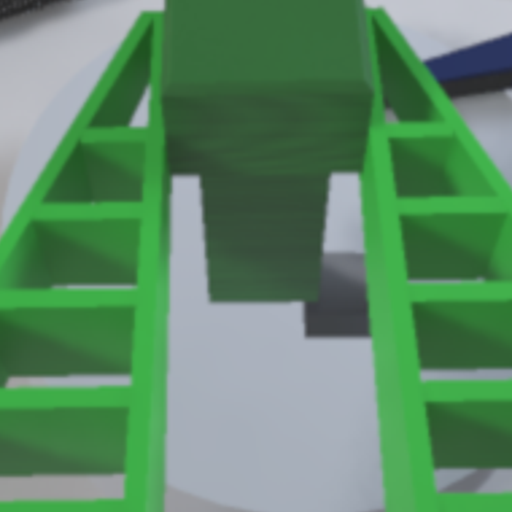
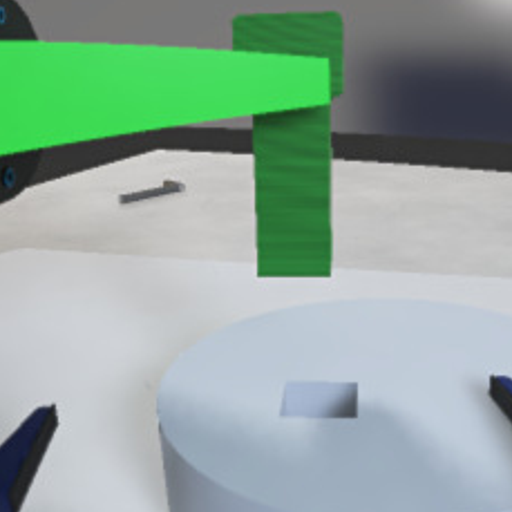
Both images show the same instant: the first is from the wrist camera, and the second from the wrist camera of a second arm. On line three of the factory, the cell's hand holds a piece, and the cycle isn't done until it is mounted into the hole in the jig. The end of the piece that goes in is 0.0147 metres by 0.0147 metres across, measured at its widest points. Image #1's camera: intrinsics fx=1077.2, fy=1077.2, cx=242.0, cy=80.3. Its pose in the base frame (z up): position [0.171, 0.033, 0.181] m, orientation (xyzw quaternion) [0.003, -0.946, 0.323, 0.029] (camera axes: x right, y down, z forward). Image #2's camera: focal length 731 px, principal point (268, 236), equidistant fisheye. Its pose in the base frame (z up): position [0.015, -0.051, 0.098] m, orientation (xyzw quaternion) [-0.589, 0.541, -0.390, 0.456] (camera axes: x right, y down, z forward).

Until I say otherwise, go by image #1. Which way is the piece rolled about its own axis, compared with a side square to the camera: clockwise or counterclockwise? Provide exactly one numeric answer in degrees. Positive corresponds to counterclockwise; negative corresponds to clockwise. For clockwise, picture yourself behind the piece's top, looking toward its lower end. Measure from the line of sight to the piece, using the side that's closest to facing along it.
2

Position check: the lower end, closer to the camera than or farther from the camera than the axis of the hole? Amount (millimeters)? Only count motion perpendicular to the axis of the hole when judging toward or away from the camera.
9.0 mm closer

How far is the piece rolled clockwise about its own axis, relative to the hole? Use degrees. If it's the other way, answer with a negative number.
0

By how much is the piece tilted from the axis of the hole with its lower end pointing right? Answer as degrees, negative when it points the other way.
4

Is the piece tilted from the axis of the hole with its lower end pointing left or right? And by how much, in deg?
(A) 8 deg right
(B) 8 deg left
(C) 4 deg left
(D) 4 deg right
D
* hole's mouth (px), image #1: (349, 294)
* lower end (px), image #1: (262, 254)
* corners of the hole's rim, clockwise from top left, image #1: (300, 251), (391, 253), (400, 338), (304, 337)
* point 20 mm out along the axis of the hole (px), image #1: (367, 231)
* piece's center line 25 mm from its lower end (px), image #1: (263, 154)
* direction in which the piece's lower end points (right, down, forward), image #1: [0.01, 0.61, 0.79]
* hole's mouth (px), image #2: (319, 398)
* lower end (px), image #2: (296, 267)
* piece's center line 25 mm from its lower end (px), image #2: (294, 147)
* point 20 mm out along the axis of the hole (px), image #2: (319, 306)
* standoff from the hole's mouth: 22.4 mm
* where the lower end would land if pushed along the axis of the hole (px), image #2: (298, 364)
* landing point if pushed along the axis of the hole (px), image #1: (251, 324)

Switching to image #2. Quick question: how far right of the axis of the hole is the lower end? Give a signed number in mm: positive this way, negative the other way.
-4.3

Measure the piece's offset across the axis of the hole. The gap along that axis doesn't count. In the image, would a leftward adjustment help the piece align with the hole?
No

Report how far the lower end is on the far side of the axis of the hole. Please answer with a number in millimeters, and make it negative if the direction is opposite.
15.9

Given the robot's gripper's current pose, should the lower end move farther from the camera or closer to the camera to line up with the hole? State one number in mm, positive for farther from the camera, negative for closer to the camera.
-15.9
